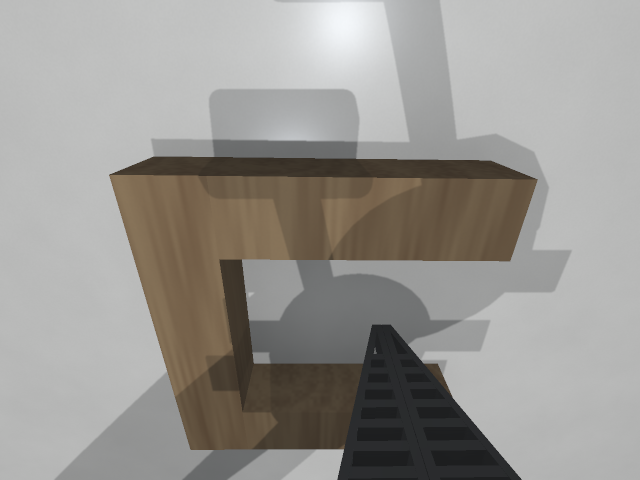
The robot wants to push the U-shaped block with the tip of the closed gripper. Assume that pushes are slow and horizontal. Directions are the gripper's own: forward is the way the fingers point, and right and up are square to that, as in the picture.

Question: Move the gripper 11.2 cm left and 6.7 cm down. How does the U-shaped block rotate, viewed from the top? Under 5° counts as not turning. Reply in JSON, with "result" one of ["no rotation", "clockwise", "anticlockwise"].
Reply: {"result": "clockwise"}
